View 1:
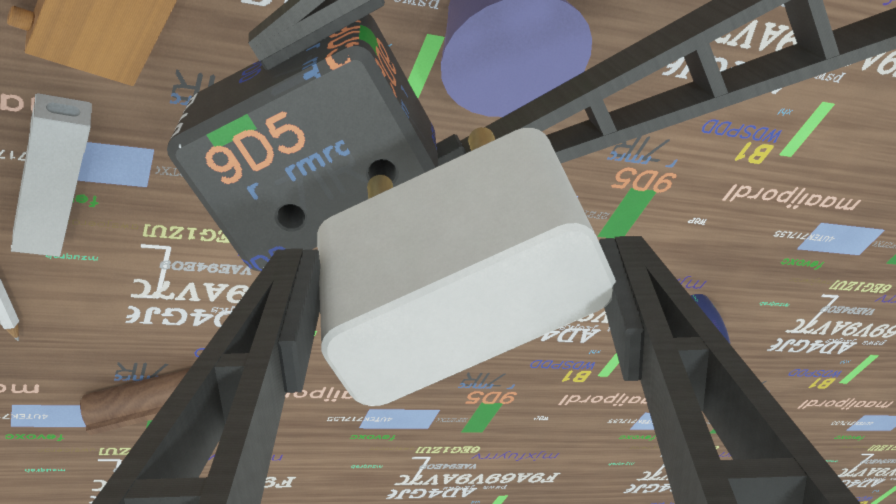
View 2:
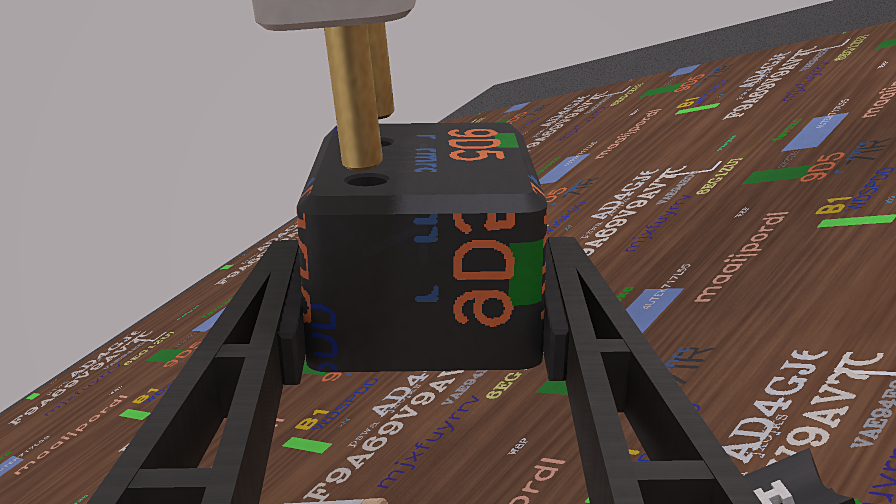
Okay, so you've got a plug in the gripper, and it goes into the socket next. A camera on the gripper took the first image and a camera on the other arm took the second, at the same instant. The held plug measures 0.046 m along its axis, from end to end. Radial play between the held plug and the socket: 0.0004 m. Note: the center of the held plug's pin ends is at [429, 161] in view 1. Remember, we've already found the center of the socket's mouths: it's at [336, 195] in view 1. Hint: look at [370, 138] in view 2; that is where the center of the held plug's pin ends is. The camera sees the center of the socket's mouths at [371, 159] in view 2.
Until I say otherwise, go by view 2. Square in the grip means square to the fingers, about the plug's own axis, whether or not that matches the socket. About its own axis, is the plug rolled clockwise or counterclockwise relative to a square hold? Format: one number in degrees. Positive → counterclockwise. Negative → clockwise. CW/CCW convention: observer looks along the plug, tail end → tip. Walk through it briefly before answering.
Across its tip, its midline runs from [352, 140] to [388, 137]
Square in the fingers, that would run from [354, 138] to [387, 139]
So it's rolled about 22° counterclockwise
=> 22

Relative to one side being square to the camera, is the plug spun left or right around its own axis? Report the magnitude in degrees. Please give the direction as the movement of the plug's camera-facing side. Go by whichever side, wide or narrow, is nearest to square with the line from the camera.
Left, 7 deg

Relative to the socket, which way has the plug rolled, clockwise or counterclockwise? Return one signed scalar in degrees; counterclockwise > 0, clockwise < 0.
-2

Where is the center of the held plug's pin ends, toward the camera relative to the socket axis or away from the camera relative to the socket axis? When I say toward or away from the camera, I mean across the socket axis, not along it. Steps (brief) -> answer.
View 2: tip at [370, 138], socket at [371, 159]
View 1: tip at [429, 161], socket at [336, 195]
Let g be the gap along the axis, d the offset away from view 2's camera, and s the offset to the right in view 2
s ≈ 0.1 mm
In view 2 it looks 2.4 mm out along the axis: 0.96 g + 0.27 d = 2.4
In view 1 it looks 15.1 mm across the axis (right is positive): -0.78 d - 0.63 s = 15.1
Solving: g = 8.0 mm, d = -19.4 mm
=> Toward

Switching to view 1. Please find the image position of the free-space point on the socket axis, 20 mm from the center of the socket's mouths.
[330, 249]

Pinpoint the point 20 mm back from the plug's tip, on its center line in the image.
[444, 221]

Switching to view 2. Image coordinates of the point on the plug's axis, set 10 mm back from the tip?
[360, 52]

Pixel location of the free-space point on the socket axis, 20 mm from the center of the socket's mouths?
[365, 10]

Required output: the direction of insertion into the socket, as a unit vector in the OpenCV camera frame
[0.01, 0.93, 0.36]

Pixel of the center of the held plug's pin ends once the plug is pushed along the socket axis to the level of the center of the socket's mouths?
[373, 203]

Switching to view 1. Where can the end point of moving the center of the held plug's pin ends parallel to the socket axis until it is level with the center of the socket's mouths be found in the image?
[428, 143]
